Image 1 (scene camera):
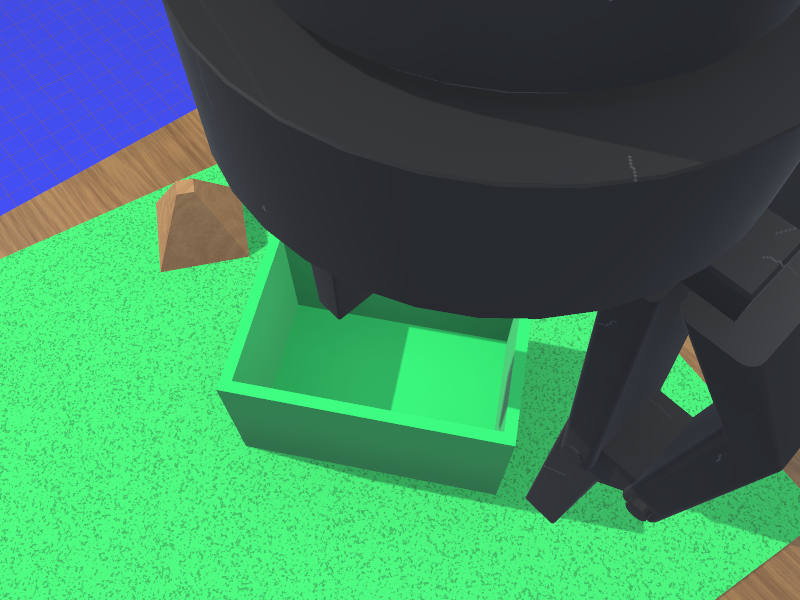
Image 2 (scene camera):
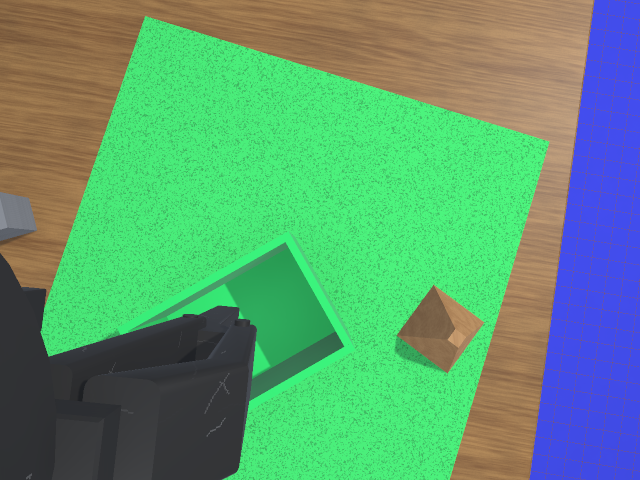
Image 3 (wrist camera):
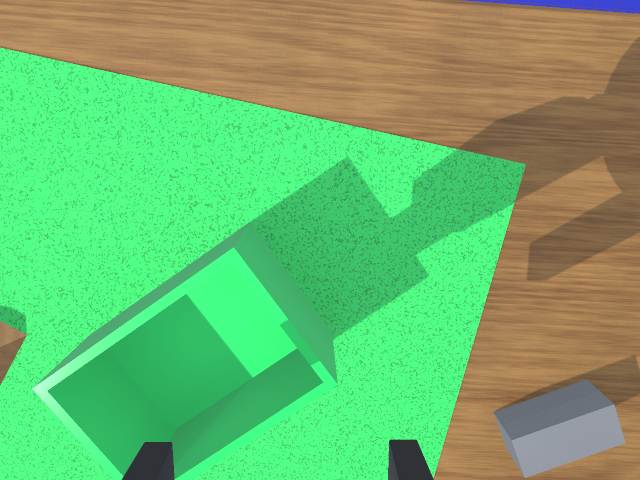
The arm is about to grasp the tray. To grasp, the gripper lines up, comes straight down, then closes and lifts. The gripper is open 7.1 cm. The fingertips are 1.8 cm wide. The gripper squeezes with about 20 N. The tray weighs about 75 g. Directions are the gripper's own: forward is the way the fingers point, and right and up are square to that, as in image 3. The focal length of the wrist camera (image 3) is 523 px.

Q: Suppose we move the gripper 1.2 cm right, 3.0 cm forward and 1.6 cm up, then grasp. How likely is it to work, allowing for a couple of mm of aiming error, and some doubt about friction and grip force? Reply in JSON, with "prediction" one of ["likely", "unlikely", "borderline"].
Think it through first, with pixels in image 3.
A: Open fingertips: (222, 379) and (409, 378)
Their height above the table: 5.7 cm
Way in: clear.
Between the pads: nothing. They close 0.3 cm short of it.
Answer: {"prediction": "unlikely"}

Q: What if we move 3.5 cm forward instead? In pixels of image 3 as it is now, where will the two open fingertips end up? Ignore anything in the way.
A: (196, 410) and (375, 408)

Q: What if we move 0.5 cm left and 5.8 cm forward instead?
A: (196, 382) and (358, 381)

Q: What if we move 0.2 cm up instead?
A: (174, 460) and (389, 458)
